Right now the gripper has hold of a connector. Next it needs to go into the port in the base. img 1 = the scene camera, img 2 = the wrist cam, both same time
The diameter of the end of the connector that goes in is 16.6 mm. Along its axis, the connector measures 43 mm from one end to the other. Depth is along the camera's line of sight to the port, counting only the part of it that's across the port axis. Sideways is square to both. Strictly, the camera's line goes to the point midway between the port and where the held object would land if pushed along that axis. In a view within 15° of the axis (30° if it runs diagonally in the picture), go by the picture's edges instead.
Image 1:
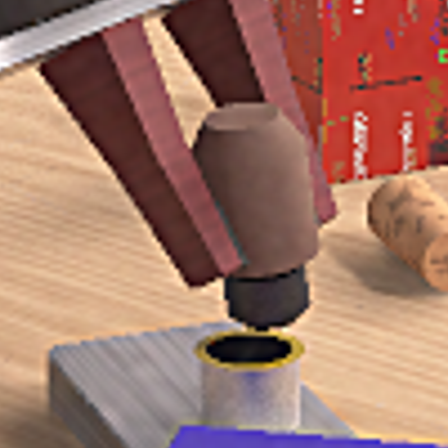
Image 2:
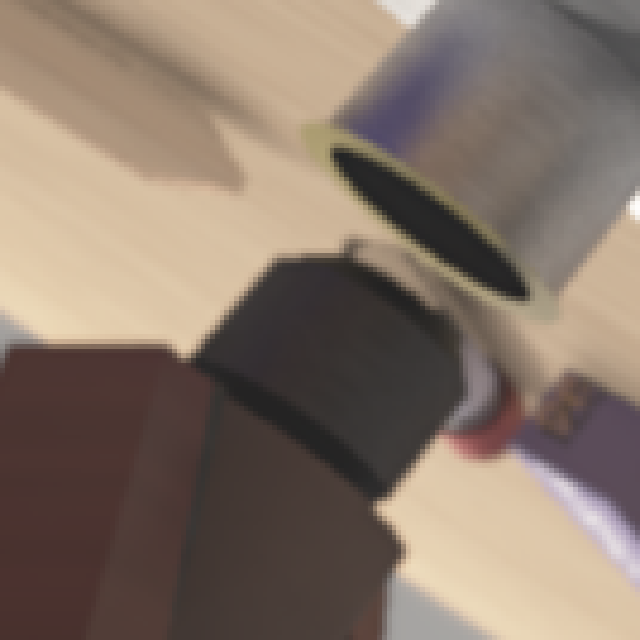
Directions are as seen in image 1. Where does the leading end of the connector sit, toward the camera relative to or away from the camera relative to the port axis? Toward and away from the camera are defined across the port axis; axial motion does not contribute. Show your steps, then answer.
Image 1: leading end at (270, 318), port at (249, 349)
Image 2: leading end at (392, 305), port at (431, 226)
Let g be the gap along the axis, d the offset away from image 1's camera, and s the offset to the right in image 1
s ≈ 4.3 mm
In image 1 it looks 6.1 mm out along the axis: 0.93 g + 0.37 d = 6.1
In image 2 it looks 1.5 mm across the axis (right is positive): 0.9 d - 0.43 s = 1.5
Solving: g = 5.1 mm, d = 3.7 mm
=> away
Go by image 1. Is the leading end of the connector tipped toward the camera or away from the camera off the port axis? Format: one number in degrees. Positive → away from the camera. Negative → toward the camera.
2
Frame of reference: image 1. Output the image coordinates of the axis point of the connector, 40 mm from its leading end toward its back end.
(243, 130)
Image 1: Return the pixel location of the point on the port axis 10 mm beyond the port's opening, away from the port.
(248, 302)
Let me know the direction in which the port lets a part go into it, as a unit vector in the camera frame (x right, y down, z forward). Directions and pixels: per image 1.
[0.05, 0.96, 0.27]
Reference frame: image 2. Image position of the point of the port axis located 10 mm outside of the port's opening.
(336, 338)
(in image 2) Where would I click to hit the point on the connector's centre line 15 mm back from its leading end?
(253, 474)
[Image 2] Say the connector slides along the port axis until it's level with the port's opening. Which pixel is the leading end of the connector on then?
(437, 251)
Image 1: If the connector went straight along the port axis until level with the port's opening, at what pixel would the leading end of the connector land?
(270, 342)
